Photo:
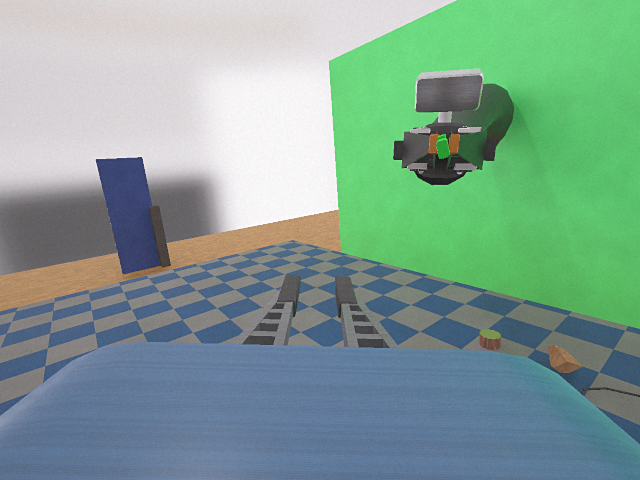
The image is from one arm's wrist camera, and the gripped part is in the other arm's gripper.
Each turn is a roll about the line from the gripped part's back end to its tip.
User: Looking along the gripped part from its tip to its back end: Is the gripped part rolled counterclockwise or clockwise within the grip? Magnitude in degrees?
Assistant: counterclockwise, 16°
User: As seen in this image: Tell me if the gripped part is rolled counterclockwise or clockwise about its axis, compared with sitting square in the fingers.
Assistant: counterclockwise
